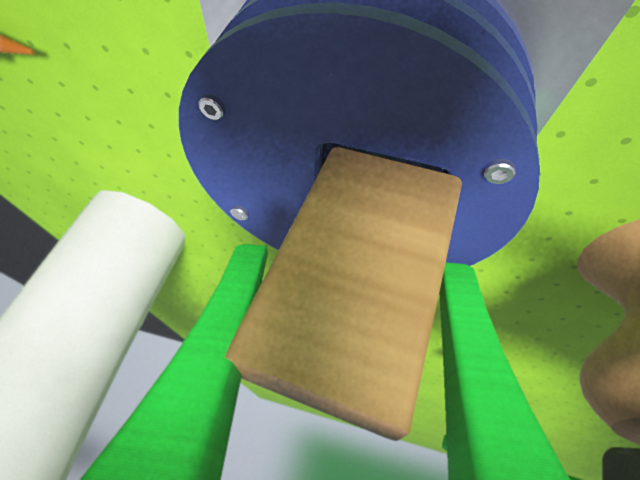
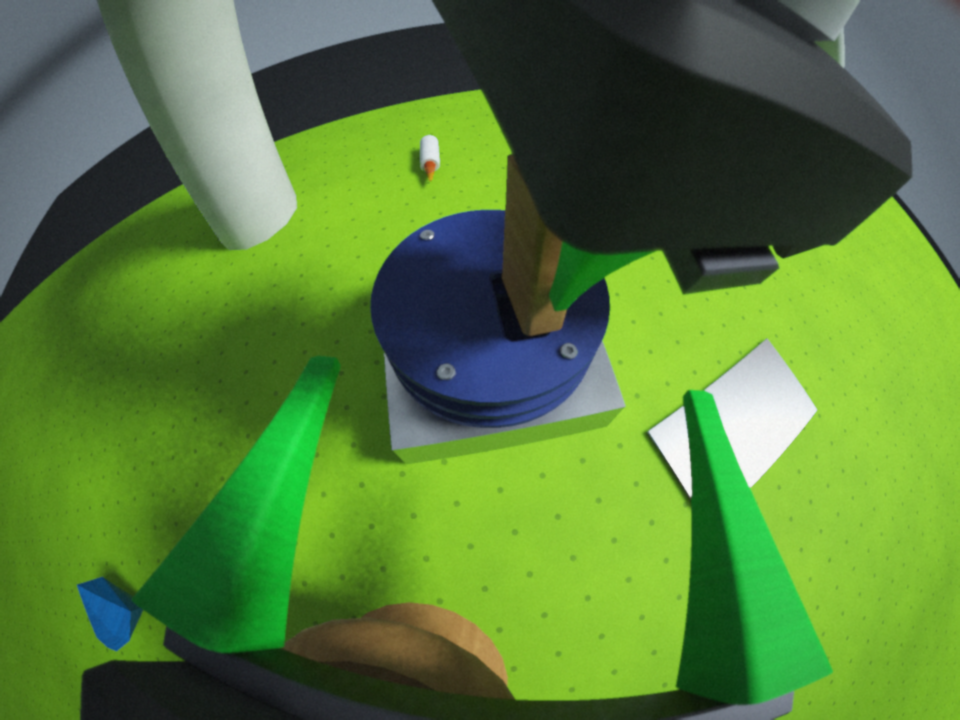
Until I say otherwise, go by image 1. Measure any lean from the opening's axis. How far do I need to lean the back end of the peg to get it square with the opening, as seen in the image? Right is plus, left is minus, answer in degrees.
5°
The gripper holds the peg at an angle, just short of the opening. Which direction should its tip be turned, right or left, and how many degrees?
Left, 5 degrees
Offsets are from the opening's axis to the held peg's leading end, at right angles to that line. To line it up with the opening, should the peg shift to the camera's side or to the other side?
the other side
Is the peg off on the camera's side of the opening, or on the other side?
the camera's side
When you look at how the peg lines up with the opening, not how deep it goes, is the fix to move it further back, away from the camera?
Yes
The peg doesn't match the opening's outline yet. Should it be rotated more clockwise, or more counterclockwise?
It should be rotated more clockwise.
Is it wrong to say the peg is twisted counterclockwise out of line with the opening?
No
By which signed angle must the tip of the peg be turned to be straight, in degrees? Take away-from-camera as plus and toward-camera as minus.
-2°
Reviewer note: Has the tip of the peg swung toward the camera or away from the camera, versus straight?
The tip has swung 2° away from the camera.
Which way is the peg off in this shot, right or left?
It's off to the right.
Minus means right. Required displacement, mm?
3 mm
